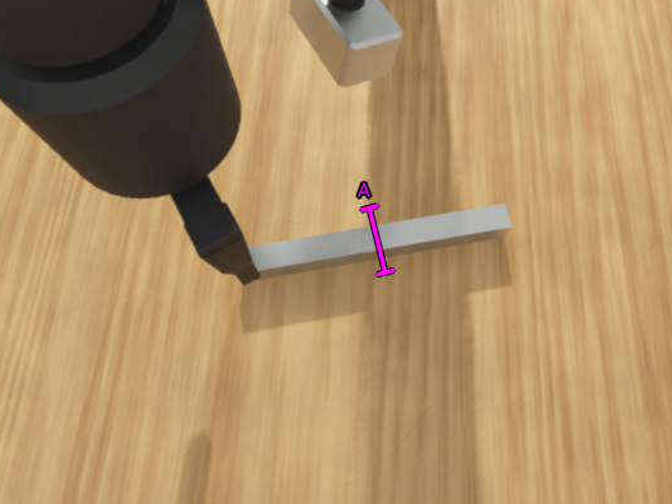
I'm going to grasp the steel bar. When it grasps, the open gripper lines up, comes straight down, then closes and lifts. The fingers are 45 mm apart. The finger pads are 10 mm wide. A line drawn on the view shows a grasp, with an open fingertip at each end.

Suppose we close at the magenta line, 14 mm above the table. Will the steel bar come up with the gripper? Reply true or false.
true
